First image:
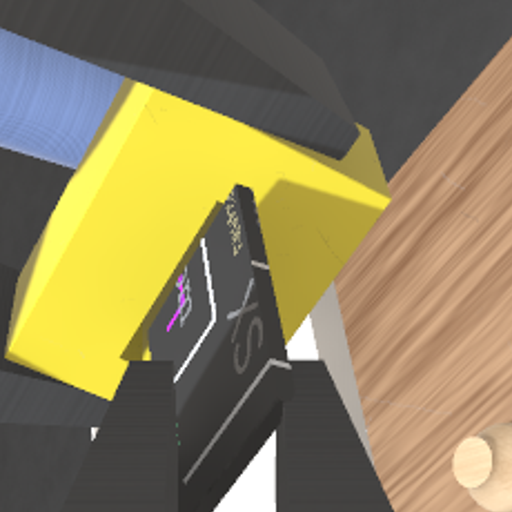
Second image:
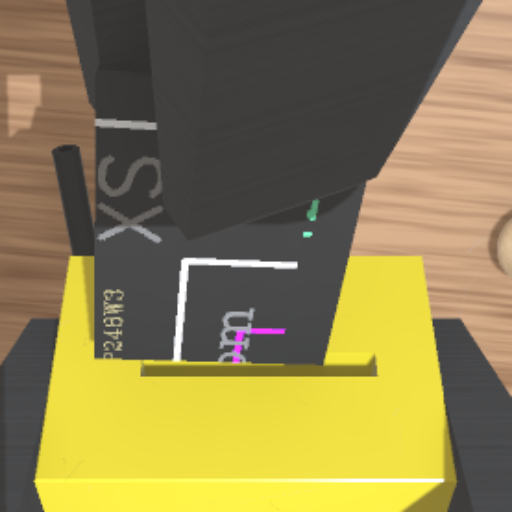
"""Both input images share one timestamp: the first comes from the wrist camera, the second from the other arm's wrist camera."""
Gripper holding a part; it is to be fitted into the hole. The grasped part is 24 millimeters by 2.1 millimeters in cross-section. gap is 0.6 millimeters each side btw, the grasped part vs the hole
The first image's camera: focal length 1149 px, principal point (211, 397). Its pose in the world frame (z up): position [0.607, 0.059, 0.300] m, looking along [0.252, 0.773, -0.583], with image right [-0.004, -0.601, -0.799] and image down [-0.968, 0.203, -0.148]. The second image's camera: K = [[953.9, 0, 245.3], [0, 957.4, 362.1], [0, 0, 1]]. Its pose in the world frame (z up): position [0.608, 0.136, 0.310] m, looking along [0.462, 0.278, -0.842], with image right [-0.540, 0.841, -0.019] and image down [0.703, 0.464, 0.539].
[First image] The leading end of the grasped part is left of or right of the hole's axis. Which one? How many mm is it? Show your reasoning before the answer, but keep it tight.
Leading end at (197, 262), hole at (177, 288)
Gap along the axis ≈ 1.7 mm
Pushed straight in, it lands at (196, 254)
Its miss has a component of 20.5 px right
Scale that way ≈ 8.42 px/mm
Offset = 20.5 / 8.42 = 2.4 mm
Final answer: Right, 2.4 mm
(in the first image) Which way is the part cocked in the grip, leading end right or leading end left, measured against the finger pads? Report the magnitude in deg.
Left, 7°
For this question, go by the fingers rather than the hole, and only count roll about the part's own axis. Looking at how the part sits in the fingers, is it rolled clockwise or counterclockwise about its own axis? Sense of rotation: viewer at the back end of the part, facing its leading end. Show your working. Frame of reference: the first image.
Across its leading end, its midline runs from (189, 260) to (205, 264)
Square in the fingers, that would run from (188, 263) to (206, 261)
So it's rolled about 27° clockwise
Final answer: Clockwise
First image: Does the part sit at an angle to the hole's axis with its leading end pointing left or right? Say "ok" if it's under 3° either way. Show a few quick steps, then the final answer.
Leading end at (197, 262)
30 mm back along its center line: (226, 462)
If it were straight, that would be at (206, 427)
The difference has a component of 19.8 px right
At about 10.25 px/mm, that's 19.8 / 10.25 = 1.9 mm
Its back end leans asin(1.9 / 30) = 4° that way, so its leading end points left
Final answer: Left
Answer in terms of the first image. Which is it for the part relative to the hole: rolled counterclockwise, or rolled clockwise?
Counterclockwise
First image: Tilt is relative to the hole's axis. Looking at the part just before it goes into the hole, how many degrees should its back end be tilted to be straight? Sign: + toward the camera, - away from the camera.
+10°
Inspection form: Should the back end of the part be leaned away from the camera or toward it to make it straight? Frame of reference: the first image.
The back end should be leaned 10° toward the camera.
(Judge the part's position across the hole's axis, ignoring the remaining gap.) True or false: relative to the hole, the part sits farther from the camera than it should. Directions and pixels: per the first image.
False
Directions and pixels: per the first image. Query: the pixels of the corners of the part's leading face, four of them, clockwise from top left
(235, 182), (252, 187), (163, 333), (147, 329)
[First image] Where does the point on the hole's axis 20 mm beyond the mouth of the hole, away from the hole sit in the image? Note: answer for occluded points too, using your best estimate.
(180, 390)
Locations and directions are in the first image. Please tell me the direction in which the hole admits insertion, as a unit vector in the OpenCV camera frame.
[-0.04, -0.62, 0.78]
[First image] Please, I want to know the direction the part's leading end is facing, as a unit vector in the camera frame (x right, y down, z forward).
[-0.11, -0.74, 0.67]
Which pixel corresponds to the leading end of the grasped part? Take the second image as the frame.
(209, 356)
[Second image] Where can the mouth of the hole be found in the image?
(258, 364)
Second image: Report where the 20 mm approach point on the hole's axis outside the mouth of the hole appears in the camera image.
(261, 228)
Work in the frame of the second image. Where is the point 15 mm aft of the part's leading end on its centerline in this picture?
(223, 241)
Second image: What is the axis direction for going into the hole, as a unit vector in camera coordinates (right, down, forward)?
[0.00, 0.61, 0.79]
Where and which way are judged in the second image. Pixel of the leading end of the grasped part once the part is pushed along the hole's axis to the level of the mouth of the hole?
(210, 366)
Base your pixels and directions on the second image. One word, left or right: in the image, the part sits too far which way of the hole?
left
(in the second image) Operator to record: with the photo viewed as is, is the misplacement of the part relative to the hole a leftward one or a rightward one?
Leftward
